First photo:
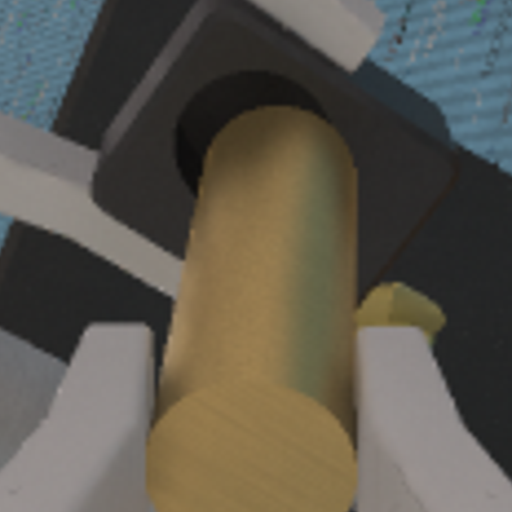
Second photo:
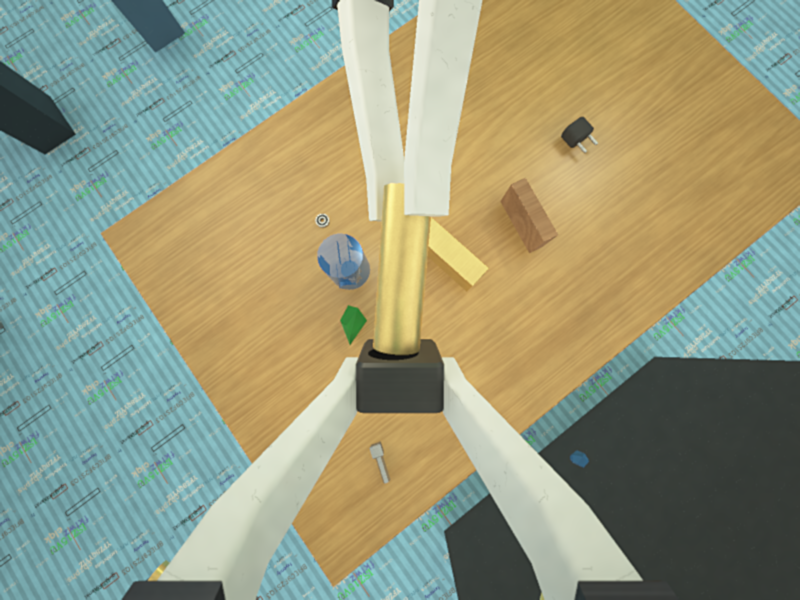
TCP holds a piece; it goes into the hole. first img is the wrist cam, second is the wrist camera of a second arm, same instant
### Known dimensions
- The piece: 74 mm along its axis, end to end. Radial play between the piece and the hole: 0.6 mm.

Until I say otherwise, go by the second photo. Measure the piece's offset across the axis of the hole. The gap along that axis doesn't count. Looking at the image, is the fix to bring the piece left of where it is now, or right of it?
The fix is to bring it left.

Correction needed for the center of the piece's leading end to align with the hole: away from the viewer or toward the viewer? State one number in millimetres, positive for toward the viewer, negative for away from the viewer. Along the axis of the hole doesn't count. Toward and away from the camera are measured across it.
+5.6

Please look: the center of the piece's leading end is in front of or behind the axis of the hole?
behind
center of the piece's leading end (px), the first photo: (279, 175)
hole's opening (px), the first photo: (253, 146)
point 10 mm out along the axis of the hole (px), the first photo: (252, 170)
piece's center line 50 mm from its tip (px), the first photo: (261, 351)
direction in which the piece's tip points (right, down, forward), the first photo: [0.04, -0.38, 0.92]
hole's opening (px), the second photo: (393, 352)
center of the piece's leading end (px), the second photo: (396, 347)
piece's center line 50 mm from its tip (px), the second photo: (404, 242)
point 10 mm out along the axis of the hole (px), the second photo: (393, 331)
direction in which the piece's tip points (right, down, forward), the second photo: [-0.08, 0.99, 0.14]
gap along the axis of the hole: 1.0 mm
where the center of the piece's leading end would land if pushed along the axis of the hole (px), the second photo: (396, 349)
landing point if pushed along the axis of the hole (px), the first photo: (279, 173)

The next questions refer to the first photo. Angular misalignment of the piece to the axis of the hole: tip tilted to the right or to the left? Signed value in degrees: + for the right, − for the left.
+2.9

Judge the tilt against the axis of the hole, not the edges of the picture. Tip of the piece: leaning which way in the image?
Right

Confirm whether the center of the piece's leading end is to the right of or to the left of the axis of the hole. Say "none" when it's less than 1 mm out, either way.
right

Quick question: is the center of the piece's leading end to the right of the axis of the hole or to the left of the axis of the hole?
right
